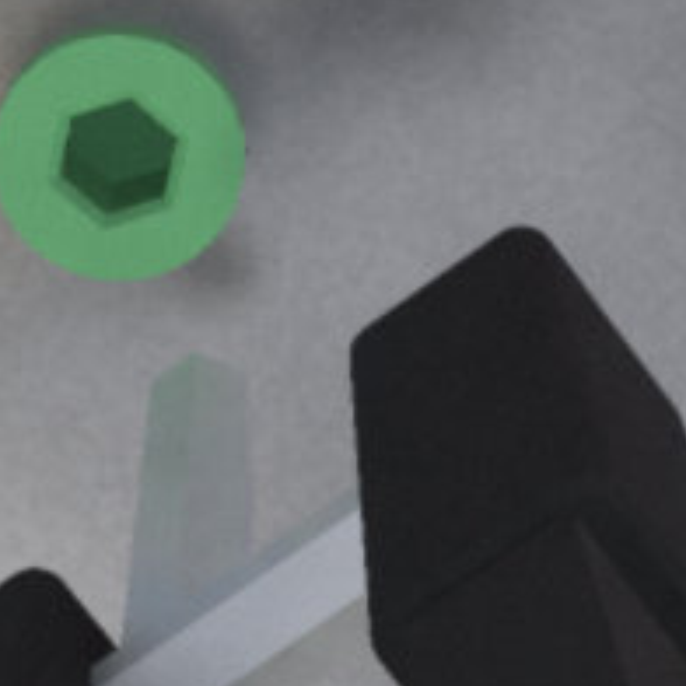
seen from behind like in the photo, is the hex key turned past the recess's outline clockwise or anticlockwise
anticlockwise
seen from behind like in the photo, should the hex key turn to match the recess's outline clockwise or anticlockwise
clockwise
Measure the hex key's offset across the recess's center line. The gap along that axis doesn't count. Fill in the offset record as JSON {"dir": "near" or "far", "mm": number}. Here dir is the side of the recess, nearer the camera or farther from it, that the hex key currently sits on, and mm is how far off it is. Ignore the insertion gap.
{"dir": "far", "mm": 9.6}
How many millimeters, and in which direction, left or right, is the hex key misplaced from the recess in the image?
6.1 mm, right
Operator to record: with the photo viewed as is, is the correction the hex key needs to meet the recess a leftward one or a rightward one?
Leftward
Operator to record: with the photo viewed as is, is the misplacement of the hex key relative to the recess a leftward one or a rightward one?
Rightward
